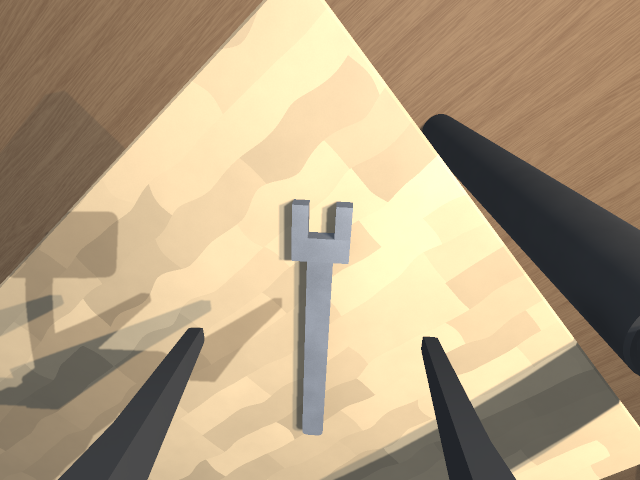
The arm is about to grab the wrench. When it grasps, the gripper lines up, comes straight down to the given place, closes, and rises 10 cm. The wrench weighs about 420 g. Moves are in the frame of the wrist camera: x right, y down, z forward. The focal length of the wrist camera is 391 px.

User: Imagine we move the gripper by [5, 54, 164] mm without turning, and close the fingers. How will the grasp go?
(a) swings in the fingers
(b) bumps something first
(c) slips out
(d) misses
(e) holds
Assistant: e
